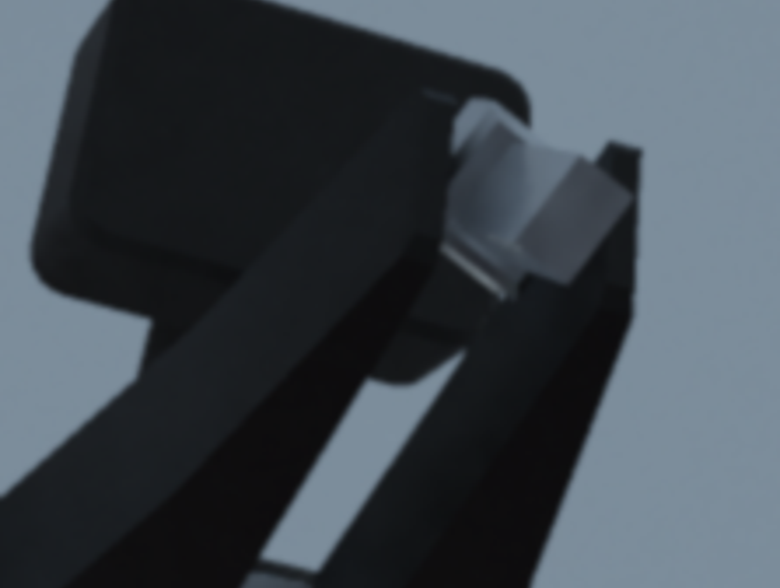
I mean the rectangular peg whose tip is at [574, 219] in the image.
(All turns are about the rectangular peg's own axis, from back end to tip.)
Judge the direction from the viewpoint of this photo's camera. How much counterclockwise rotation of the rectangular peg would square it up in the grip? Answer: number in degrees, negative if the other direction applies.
23

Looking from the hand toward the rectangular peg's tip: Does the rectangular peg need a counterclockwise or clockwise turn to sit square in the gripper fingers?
Clockwise
